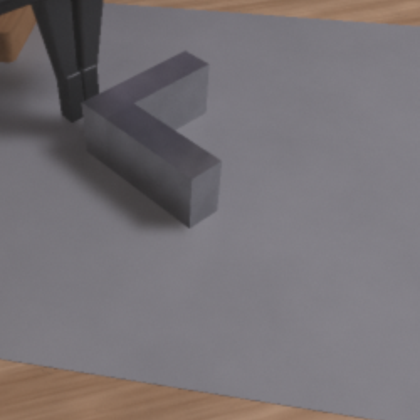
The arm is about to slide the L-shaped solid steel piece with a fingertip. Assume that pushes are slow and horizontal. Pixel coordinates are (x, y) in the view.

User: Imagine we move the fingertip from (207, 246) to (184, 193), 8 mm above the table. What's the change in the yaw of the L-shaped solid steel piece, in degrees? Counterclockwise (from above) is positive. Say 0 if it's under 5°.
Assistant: 0
